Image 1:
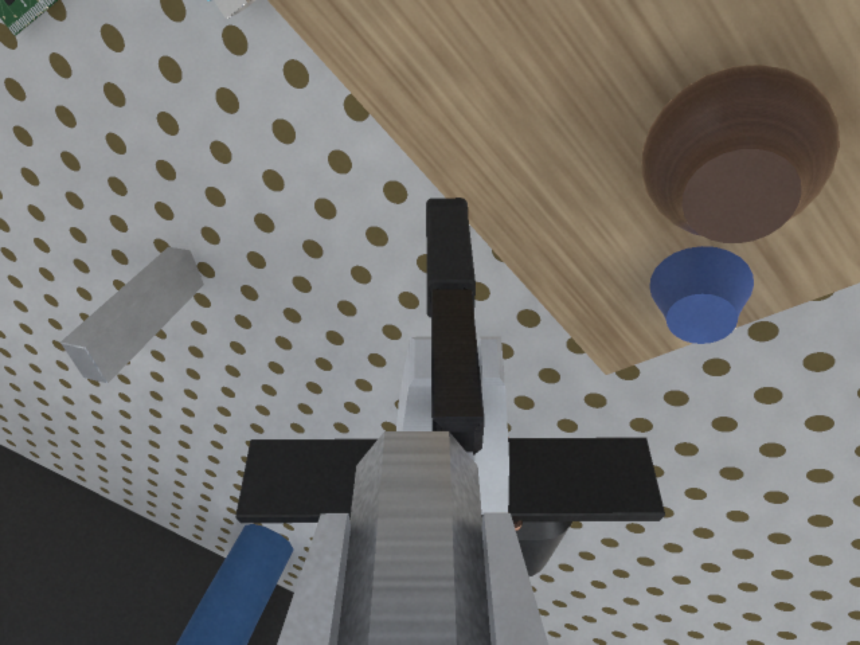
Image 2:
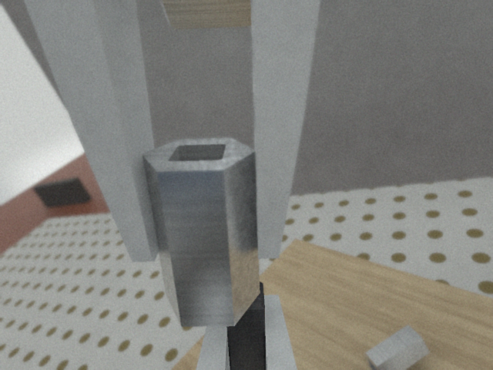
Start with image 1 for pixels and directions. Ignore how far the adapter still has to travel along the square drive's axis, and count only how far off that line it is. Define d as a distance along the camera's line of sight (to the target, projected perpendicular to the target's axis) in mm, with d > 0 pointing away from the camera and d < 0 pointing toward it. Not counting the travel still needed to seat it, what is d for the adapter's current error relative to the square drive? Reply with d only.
3.7

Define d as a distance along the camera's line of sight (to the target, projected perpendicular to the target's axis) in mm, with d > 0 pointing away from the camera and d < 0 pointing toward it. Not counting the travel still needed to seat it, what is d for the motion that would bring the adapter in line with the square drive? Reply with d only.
-3.7

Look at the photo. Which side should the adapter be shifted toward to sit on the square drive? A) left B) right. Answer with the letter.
B

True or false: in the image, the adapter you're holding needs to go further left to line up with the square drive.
False

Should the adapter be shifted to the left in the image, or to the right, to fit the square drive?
It should be shifted to the right.
